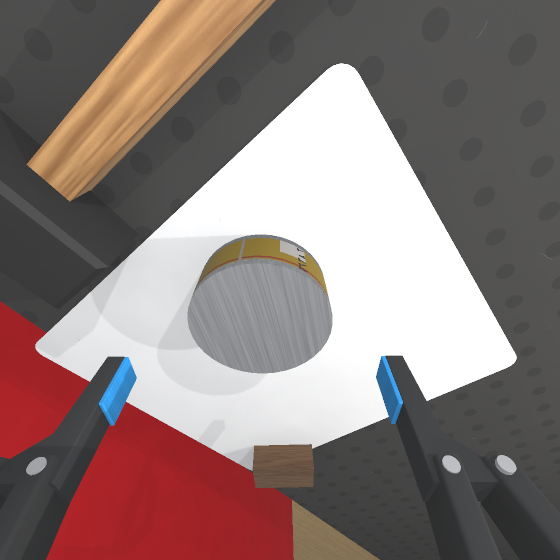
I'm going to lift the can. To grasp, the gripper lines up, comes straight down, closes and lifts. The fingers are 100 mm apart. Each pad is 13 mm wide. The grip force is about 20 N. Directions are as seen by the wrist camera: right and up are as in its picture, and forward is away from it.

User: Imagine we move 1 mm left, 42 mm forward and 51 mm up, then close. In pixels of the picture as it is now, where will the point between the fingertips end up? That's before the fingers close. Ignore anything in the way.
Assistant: [260, 252]

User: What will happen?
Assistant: It slips out as the fingers close.

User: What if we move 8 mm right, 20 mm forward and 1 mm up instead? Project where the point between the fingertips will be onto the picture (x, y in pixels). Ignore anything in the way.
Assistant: [275, 353]

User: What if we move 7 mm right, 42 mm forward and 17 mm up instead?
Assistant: [274, 313]

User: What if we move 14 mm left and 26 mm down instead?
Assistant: [220, 429]

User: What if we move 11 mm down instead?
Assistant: [255, 392]

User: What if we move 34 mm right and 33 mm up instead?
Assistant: [337, 286]

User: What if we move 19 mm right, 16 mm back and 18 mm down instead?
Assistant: [306, 429]

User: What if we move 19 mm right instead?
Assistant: [302, 366]

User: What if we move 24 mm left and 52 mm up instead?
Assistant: [196, 238]
